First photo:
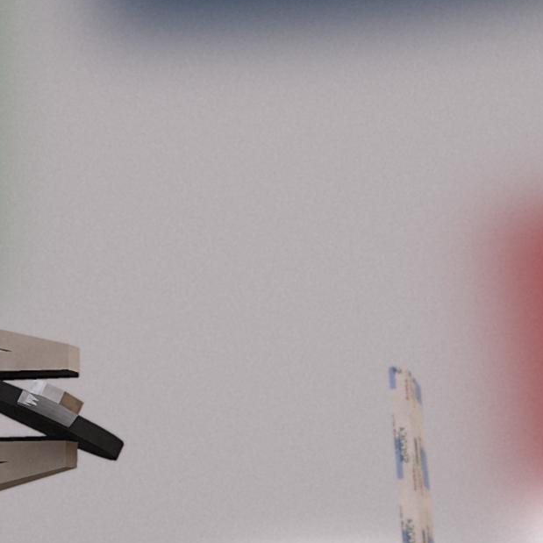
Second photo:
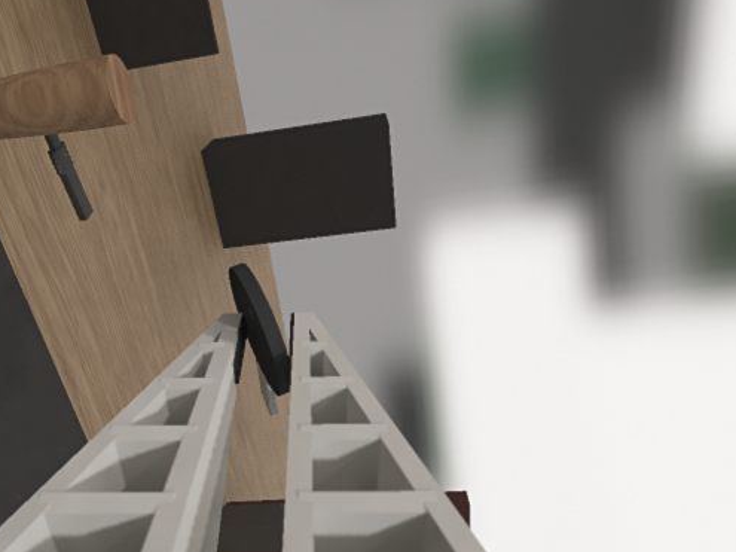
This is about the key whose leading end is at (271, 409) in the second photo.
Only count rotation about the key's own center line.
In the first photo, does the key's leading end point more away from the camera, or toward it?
toward
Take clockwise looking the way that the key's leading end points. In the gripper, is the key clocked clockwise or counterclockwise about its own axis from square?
counterclockwise
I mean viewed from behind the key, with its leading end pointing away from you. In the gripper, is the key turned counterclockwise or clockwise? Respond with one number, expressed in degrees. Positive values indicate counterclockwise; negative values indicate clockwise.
24
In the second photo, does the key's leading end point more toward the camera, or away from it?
away
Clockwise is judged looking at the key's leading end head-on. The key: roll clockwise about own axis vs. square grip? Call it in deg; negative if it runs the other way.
24
